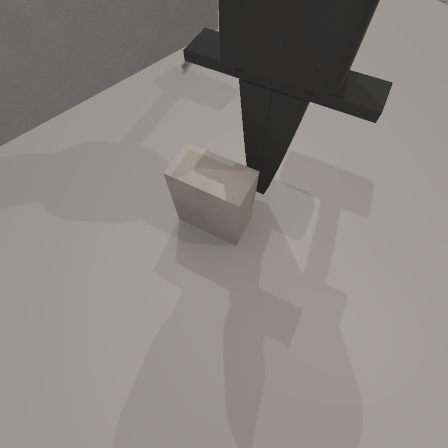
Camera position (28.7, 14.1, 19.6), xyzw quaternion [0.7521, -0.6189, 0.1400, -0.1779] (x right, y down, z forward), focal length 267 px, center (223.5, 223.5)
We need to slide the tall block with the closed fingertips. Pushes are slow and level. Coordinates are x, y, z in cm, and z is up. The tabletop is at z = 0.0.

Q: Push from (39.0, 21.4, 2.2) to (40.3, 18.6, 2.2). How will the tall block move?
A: It slides, and turns clockwise by about 20° (seen from above).
